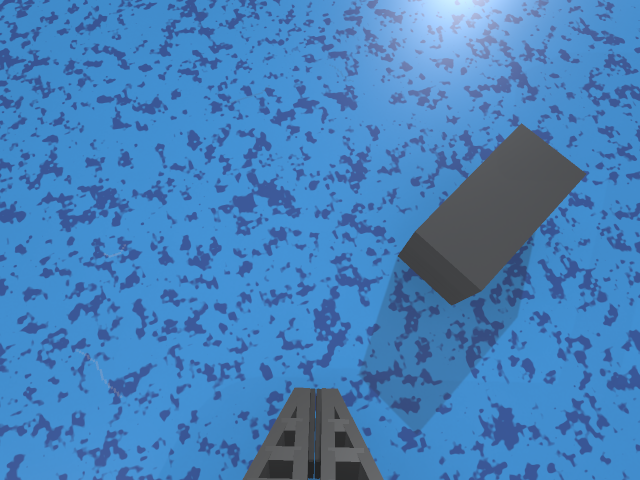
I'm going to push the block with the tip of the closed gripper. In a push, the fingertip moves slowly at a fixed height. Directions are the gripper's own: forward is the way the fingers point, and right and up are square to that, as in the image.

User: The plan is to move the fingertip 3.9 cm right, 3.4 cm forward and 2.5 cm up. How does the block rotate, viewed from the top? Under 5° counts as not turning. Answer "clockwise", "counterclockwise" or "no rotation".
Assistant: no rotation
